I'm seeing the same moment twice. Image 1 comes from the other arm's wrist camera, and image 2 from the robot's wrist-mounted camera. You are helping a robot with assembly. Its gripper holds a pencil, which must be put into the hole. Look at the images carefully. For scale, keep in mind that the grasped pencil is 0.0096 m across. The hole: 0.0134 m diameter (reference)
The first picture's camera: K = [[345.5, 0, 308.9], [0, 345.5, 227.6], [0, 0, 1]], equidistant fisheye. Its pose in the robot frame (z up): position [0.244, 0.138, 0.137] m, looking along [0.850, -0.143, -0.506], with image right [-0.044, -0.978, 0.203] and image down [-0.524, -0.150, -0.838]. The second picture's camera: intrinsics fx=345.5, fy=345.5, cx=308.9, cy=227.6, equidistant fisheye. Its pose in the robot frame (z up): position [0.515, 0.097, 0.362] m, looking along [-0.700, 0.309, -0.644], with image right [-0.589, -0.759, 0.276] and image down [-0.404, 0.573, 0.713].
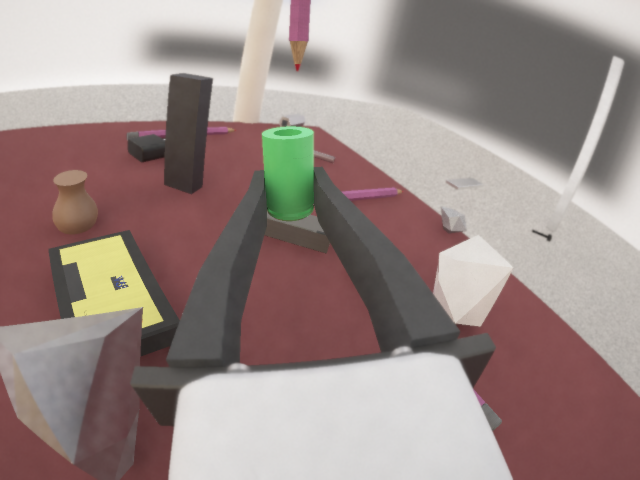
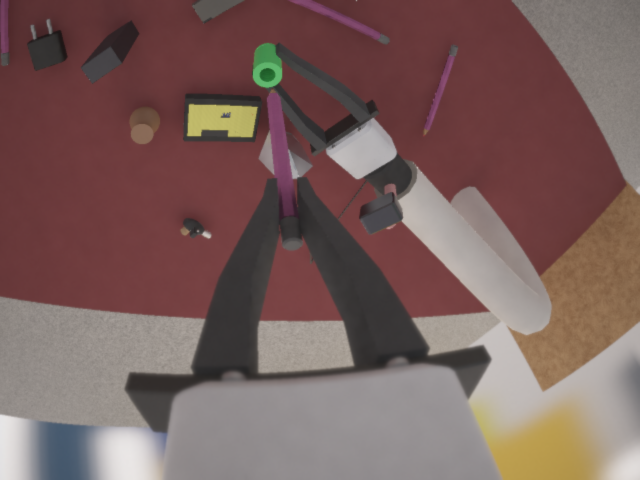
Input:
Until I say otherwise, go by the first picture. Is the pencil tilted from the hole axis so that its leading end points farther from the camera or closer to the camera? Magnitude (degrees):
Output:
0°

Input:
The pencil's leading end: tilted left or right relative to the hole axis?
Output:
left
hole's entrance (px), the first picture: [287, 132]
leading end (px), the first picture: [297, 71]
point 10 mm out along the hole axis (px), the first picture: [287, 111]
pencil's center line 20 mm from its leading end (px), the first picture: [299, 28]
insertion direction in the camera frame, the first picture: [0.01, 0.86, 0.50]
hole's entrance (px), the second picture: [267, 75]
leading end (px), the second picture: [272, 88]
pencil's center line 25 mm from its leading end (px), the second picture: [274, 105]
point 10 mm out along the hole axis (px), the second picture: [267, 80]
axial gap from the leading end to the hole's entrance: 28.8 mm
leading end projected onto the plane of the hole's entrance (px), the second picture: [272, 71]
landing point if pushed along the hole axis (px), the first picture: [298, 132]
